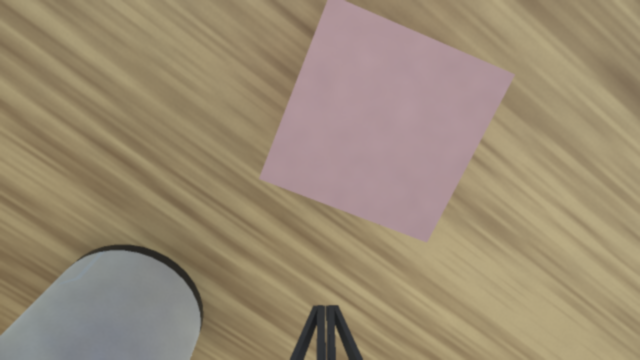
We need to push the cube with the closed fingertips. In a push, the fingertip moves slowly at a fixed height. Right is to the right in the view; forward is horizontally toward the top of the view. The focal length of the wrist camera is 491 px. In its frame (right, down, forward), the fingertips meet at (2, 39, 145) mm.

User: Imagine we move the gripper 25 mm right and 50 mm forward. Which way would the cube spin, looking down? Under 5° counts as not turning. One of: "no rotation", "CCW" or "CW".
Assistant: CCW

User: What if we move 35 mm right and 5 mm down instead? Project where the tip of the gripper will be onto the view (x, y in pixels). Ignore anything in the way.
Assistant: (439, 303)

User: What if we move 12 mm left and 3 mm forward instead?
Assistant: (285, 304)

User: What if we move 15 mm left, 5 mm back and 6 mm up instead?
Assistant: (274, 338)
